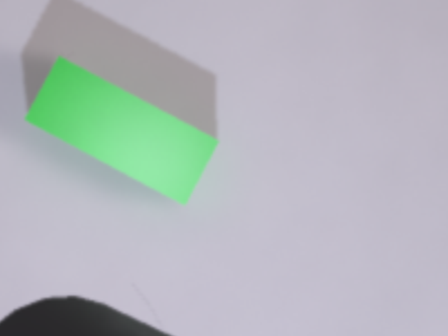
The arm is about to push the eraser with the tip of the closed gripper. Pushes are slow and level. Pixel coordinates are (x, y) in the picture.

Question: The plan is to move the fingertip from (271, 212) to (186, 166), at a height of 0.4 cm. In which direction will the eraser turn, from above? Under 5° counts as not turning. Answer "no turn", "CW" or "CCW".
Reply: no turn
